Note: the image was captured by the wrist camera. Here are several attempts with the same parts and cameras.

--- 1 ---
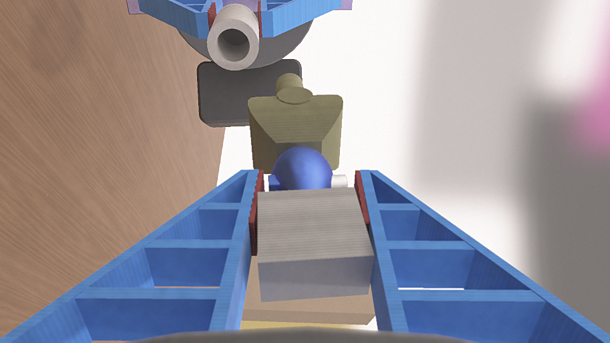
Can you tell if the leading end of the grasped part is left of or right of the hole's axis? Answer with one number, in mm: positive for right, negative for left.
16
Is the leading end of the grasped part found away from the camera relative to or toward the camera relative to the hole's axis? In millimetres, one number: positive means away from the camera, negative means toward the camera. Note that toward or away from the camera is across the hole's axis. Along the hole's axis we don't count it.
12

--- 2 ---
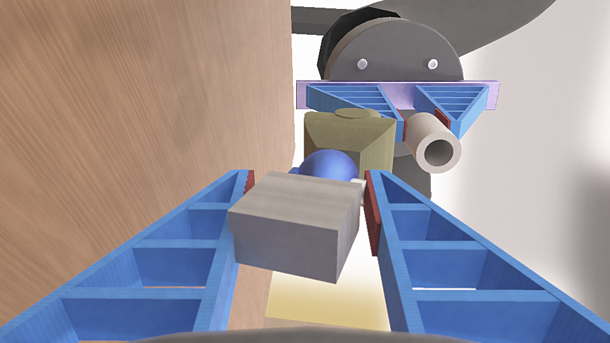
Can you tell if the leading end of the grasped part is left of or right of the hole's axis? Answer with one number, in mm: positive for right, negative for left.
-24
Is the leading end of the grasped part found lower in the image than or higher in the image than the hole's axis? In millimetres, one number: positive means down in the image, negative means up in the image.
-11

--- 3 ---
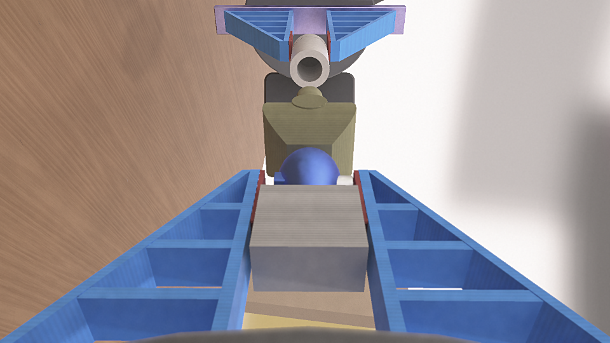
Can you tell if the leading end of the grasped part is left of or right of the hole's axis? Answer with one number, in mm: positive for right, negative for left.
0
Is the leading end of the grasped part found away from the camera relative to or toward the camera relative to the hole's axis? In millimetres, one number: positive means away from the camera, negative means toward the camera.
0

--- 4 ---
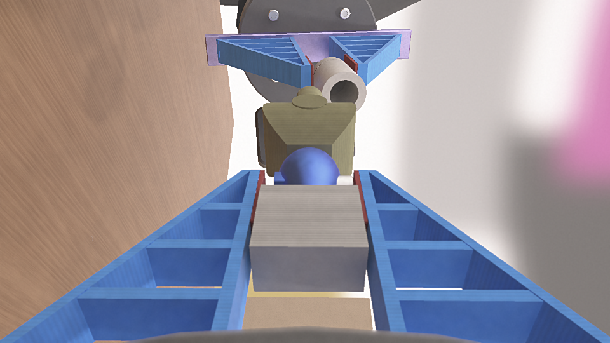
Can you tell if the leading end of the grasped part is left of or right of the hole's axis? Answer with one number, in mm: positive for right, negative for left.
-12

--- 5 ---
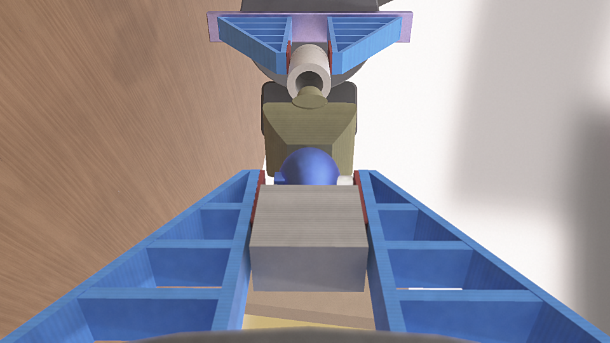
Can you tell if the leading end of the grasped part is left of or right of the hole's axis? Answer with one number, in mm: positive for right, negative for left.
0
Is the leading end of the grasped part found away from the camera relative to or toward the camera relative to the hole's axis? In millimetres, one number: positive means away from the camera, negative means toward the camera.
0
